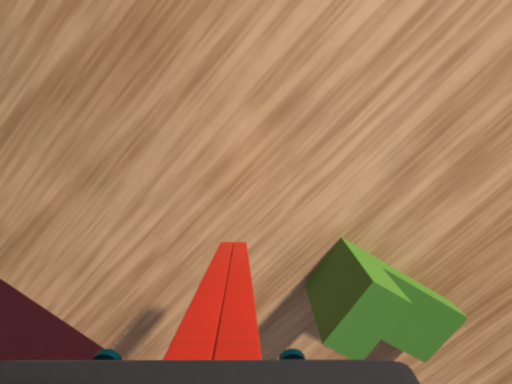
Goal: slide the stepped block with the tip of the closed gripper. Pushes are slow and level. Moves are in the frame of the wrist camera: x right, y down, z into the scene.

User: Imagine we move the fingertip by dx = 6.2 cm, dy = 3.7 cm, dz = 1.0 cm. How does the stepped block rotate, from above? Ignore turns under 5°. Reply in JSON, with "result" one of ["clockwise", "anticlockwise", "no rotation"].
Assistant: {"result": "no rotation"}

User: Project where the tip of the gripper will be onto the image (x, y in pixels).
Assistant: [354, 312]

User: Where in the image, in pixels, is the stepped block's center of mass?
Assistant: [375, 301]

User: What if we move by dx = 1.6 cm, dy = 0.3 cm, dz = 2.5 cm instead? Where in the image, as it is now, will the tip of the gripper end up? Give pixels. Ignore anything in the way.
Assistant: [265, 242]

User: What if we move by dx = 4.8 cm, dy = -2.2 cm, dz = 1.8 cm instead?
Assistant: [324, 199]
